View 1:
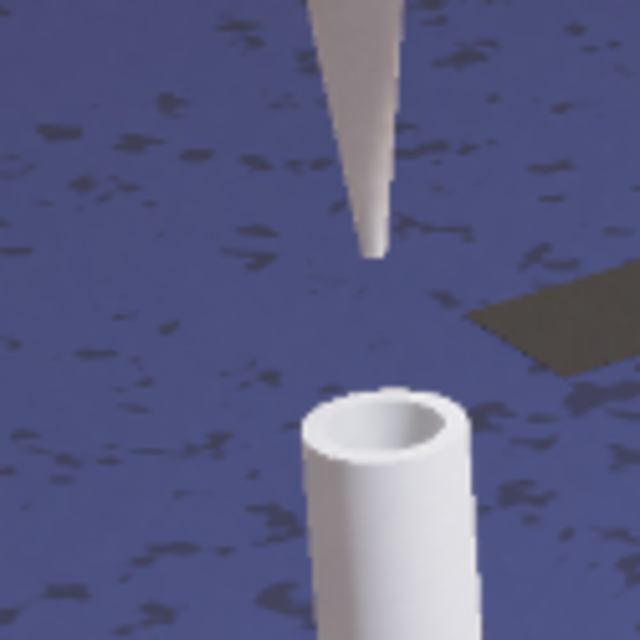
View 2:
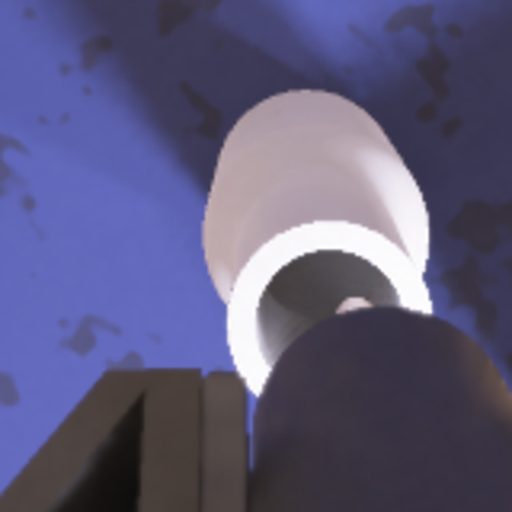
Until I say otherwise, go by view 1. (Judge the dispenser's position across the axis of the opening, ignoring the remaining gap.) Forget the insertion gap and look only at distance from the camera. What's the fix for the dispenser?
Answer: Move it toward the camera.
